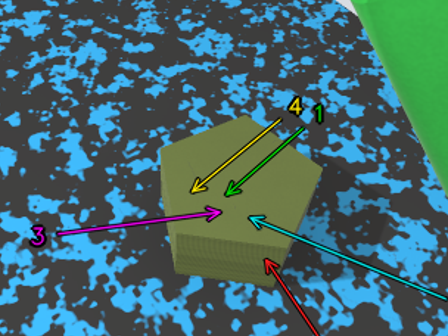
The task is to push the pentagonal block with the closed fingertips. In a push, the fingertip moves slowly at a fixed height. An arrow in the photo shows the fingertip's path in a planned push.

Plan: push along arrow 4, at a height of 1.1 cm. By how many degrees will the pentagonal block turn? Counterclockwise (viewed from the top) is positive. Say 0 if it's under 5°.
49
